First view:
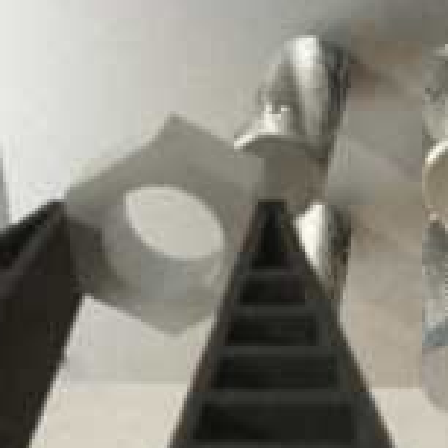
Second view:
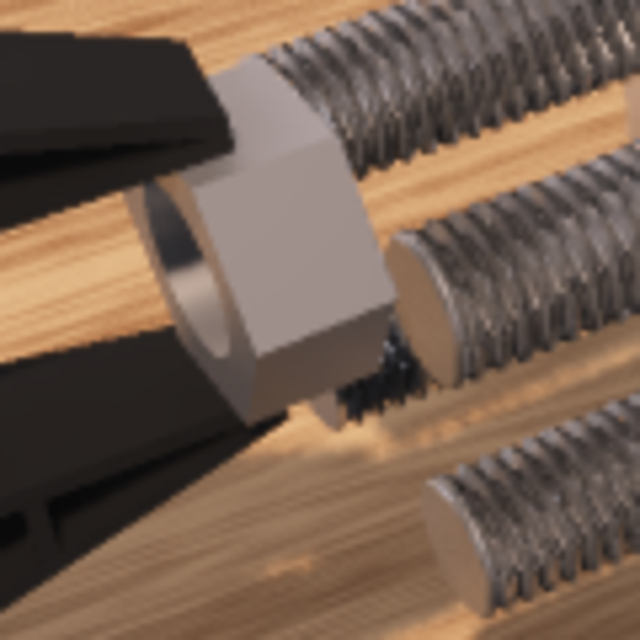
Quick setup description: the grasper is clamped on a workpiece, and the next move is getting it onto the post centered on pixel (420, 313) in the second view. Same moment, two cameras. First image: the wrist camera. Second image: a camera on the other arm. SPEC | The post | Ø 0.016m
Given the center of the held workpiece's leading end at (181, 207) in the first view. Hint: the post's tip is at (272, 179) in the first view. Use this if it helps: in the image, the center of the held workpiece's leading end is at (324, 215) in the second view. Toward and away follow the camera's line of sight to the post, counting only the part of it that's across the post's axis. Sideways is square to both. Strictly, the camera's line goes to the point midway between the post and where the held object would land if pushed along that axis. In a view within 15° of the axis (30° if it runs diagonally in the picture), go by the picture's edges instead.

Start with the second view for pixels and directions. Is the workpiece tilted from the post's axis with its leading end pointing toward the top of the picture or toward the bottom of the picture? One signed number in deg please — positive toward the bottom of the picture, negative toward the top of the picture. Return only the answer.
-1
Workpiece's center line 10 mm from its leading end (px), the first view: (168, 233)
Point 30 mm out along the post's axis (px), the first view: (242, 258)
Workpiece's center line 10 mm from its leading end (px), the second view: (223, 255)
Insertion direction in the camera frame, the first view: [-0.01, -0.44, 0.90]
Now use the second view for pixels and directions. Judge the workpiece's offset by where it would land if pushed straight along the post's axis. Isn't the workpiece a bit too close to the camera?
Yes
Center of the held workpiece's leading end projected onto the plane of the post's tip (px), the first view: (190, 191)
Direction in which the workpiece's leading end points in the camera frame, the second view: [0.85, -0.41, 0.34]
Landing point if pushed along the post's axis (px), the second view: (393, 189)
